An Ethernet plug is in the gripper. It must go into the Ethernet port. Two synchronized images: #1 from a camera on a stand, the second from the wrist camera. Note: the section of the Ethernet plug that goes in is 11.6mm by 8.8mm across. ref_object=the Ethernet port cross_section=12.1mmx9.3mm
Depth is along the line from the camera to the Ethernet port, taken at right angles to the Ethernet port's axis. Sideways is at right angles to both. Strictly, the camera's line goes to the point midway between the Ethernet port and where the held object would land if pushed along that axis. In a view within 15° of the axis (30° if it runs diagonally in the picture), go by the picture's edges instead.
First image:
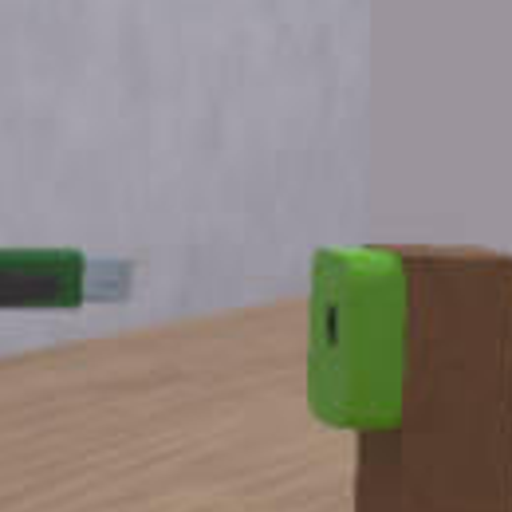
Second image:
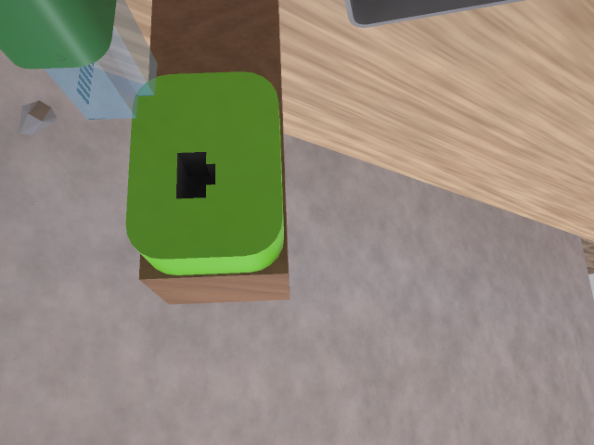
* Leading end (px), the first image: (129, 279)
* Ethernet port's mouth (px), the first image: (332, 325)
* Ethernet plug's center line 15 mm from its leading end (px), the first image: (78, 279)
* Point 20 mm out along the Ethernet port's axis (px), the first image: (265, 324)
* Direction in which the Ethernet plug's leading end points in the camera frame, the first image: [0.96, 0.05, 0.28]
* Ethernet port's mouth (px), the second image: (191, 175)
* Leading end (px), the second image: (116, 81)
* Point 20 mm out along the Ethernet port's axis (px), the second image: (174, 137)
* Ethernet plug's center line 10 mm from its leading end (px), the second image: (85, 35)
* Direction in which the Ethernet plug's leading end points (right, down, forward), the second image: [0.07, 0.31, 0.95]
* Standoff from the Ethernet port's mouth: 60.0 mm
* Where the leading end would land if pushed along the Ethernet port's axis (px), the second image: (193, 221)
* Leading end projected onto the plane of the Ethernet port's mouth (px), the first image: (333, 283)
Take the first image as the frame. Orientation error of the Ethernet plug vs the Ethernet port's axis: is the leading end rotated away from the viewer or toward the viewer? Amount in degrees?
Away, 4°
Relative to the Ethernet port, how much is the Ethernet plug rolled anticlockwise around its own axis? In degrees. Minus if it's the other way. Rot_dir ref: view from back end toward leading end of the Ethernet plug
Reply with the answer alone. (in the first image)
-2
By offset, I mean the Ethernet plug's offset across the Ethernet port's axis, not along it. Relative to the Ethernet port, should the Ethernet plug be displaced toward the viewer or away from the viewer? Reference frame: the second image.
Away from the viewer
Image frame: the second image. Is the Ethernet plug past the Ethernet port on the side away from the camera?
No
